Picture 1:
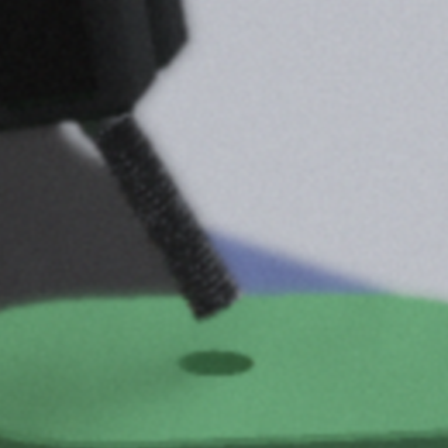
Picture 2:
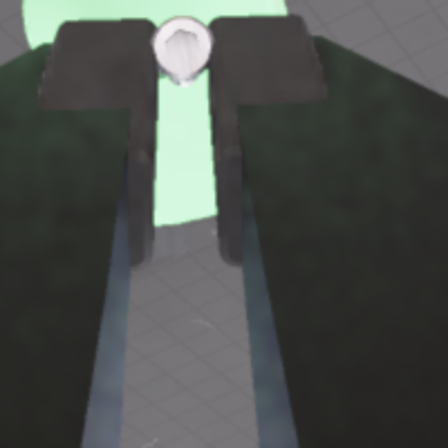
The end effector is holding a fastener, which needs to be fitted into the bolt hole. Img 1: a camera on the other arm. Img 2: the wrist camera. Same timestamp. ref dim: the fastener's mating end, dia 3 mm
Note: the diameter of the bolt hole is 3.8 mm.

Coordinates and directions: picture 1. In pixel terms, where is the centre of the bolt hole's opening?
[215, 363]
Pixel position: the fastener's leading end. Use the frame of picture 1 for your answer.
[220, 307]
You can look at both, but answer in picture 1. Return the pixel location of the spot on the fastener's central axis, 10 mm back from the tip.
[118, 138]
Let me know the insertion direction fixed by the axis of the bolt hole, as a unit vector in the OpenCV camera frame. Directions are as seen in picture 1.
[-0.05, 0.96, 0.26]
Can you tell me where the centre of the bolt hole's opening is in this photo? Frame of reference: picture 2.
[156, 60]
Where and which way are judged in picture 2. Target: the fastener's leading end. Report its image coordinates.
[183, 70]
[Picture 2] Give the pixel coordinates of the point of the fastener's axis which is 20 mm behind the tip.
[182, 47]
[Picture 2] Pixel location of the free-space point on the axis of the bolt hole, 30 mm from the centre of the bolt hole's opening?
[137, 261]
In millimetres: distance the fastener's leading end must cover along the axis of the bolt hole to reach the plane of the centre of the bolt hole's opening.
2.1 mm
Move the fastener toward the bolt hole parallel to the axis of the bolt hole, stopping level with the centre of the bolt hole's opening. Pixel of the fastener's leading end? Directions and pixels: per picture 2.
[183, 58]
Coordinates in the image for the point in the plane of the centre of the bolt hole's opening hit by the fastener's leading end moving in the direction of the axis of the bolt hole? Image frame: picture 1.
[219, 347]
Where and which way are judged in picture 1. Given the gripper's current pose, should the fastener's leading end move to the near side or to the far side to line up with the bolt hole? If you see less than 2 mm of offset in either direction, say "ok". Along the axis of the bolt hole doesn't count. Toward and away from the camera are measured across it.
near side
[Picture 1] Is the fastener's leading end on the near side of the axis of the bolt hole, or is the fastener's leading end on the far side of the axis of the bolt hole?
far side
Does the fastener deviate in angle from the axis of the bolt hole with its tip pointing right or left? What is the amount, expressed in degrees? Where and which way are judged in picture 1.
right, 31°
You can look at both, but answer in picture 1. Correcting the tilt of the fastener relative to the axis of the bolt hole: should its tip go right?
no
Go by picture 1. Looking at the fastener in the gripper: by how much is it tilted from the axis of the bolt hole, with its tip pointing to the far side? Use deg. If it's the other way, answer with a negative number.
-6
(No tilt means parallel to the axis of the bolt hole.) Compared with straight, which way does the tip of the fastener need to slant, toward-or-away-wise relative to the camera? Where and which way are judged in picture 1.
Away from the camera
